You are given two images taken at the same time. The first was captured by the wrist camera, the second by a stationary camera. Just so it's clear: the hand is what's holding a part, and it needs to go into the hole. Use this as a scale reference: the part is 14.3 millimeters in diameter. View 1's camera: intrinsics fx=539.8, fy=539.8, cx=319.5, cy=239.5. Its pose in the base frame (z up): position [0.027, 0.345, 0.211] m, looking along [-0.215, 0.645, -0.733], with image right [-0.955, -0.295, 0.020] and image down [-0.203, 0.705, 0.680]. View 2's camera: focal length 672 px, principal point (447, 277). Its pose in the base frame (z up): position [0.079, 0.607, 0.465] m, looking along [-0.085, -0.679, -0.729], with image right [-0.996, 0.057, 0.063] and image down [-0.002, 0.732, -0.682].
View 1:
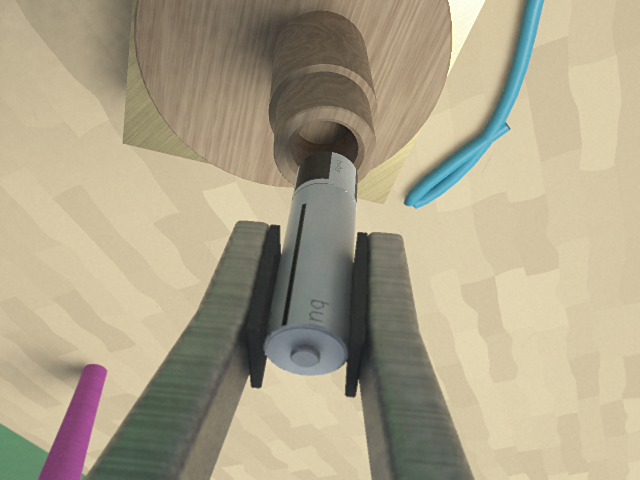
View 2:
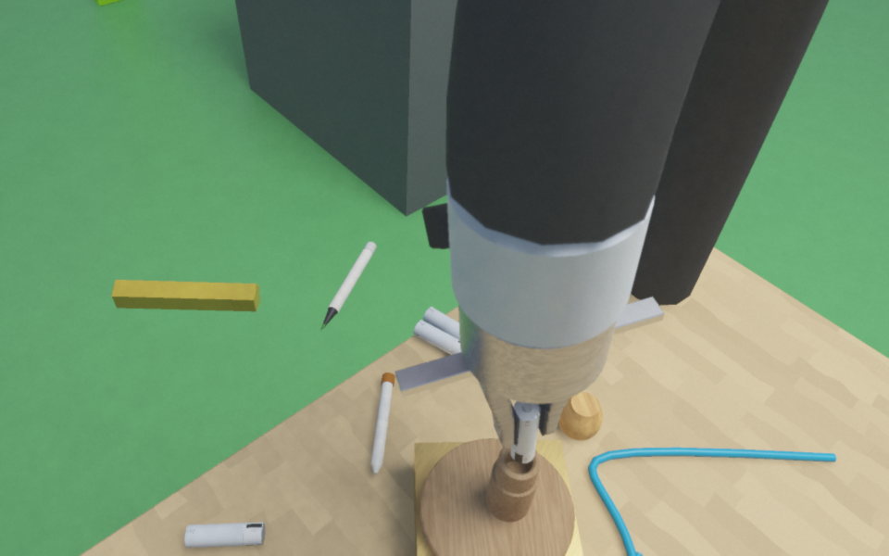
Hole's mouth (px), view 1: (325, 153)
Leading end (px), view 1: (327, 176)
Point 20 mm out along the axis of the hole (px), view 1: (327, 204)
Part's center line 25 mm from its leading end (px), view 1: (318, 249)
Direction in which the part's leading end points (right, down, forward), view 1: [0.08, -0.67, 0.74]
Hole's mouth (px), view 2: (519, 460)
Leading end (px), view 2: (522, 452)
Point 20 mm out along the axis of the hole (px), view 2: (524, 443)
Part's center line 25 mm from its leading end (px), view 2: (524, 431)
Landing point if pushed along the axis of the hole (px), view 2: (520, 460)
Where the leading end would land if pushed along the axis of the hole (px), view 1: (326, 154)
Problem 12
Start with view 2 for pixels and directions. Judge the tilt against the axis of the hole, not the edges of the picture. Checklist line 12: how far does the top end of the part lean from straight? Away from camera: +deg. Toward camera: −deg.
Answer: -3°
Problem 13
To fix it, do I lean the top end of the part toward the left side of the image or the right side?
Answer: Right side
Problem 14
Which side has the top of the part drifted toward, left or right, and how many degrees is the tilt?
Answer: Left, 5°
